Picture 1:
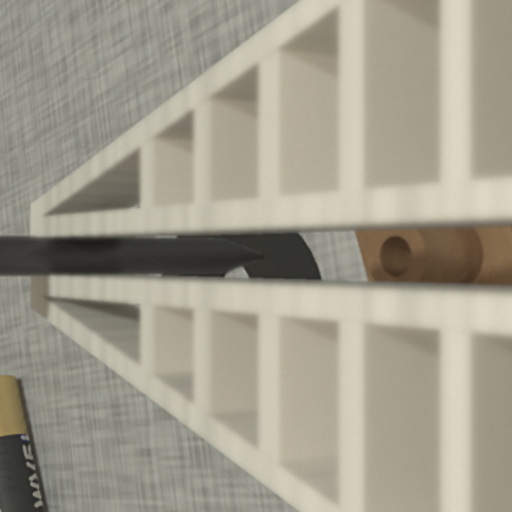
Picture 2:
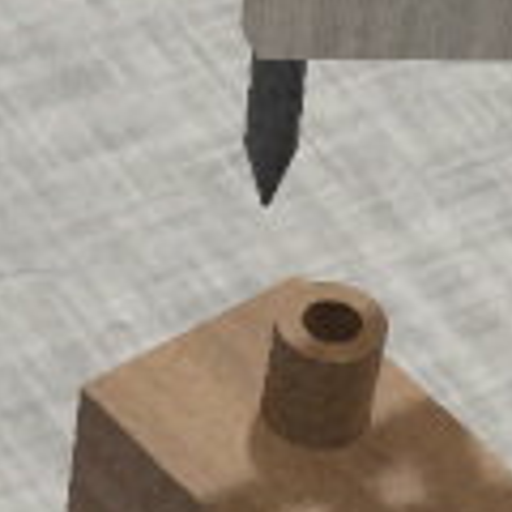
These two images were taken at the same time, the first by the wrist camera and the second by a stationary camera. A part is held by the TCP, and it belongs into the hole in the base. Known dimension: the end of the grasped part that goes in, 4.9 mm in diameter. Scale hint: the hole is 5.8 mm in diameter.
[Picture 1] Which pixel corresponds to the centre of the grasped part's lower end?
(262, 255)
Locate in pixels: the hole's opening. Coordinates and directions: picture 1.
(395, 256)
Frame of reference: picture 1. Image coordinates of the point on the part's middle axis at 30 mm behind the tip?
(73, 255)
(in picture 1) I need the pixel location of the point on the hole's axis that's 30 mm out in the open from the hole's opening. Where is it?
(229, 261)
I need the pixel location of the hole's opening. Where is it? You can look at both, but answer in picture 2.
(332, 321)
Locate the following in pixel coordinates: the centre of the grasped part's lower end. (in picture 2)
(265, 204)
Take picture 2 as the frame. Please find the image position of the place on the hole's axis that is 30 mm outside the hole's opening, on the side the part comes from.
(376, 81)
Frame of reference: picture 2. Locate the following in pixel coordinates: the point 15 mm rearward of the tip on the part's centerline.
(277, 77)
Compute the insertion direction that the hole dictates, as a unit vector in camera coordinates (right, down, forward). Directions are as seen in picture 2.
[-0.12, 0.64, 0.76]
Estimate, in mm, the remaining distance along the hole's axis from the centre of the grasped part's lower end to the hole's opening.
17 mm
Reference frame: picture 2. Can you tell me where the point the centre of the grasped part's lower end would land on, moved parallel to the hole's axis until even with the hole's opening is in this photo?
(244, 335)
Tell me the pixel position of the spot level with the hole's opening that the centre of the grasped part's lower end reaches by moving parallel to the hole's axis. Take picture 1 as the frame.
(349, 253)
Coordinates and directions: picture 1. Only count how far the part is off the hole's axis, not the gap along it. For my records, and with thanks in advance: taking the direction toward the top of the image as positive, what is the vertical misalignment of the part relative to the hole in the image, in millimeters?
+1 mm
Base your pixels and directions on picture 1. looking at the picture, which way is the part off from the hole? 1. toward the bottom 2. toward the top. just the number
2
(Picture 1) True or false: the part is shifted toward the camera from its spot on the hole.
False
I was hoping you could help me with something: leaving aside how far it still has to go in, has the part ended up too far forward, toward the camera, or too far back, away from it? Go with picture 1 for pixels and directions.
back
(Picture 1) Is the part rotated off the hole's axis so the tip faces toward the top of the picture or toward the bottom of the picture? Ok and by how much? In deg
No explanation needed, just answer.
Down, 1.4°
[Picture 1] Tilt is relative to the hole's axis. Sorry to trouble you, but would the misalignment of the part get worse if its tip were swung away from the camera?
No
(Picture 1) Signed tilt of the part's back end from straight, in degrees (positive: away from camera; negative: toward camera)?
+2.4°
